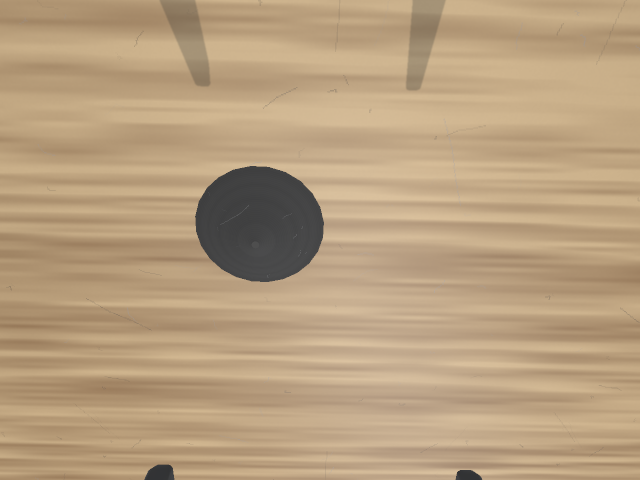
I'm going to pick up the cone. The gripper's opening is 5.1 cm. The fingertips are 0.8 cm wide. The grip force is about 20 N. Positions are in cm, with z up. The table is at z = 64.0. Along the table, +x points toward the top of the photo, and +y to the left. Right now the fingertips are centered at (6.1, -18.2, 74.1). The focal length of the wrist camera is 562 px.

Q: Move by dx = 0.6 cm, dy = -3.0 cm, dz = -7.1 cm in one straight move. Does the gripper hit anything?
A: No.
